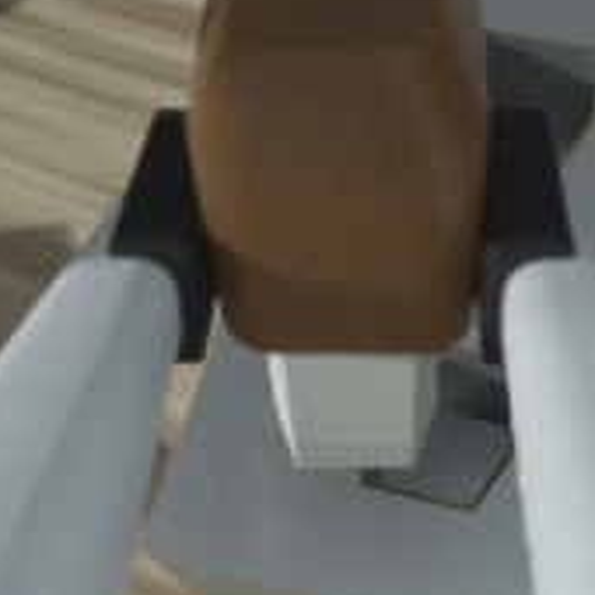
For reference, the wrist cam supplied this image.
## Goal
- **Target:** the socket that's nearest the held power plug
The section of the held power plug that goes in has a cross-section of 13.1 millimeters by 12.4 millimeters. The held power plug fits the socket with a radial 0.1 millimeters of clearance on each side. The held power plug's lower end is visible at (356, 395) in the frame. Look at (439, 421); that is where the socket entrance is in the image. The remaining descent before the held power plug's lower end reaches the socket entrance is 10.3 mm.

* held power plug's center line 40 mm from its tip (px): (337, 23)
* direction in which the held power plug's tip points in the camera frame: [0.00, 0.71, 0.71]
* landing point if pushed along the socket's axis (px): (370, 435)

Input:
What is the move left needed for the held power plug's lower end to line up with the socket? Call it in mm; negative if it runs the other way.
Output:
-6.0

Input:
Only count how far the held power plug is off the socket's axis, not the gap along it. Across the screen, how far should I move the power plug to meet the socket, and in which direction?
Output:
6.0 mm to the right

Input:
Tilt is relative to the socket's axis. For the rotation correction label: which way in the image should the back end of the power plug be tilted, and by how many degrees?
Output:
Left, 7°

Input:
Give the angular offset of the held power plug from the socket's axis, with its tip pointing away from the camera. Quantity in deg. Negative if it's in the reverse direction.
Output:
-9

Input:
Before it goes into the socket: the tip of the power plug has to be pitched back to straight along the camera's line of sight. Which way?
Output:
Away from the lens

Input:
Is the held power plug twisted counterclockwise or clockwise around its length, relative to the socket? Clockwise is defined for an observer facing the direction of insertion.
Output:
counterclockwise

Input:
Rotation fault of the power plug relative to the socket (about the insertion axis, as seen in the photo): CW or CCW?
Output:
CCW
